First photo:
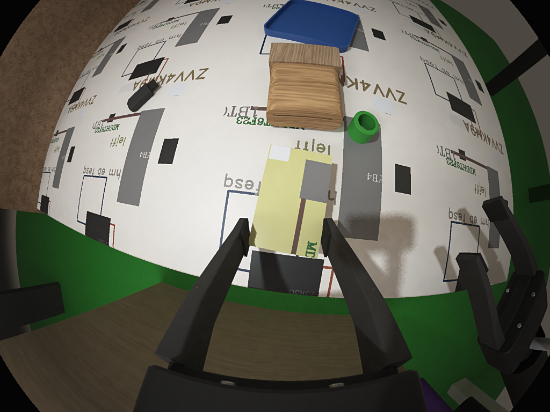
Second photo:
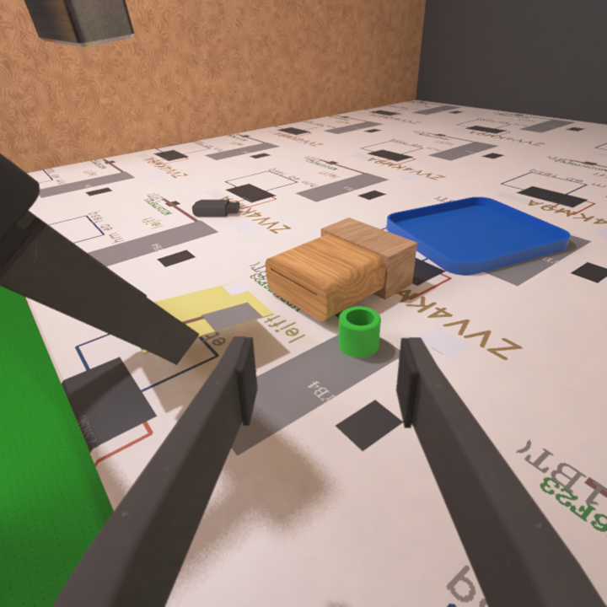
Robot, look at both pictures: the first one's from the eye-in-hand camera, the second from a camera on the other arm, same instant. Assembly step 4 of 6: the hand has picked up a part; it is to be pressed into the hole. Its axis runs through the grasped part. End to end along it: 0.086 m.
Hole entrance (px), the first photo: (303, 116)
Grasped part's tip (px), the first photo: (301, 149)
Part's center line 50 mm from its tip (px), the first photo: (291, 206)
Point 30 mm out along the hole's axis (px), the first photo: (302, 145)
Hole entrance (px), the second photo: (292, 281)
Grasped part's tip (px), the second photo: (254, 296)
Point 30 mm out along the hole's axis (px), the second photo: (260, 296)
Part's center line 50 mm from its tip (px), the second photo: (186, 315)
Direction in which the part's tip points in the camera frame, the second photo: [0.83, -0.26, 0.49]
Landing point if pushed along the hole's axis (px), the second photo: (291, 279)
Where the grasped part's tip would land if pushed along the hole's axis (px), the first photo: (302, 116)

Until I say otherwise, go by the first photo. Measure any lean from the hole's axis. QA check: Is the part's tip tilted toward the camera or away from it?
The tip is tilted 6° away from the camera.

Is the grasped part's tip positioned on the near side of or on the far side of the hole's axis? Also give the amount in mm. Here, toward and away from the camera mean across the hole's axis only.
Near side, 1.2 mm

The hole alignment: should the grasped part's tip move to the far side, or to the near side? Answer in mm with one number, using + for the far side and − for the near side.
1.2
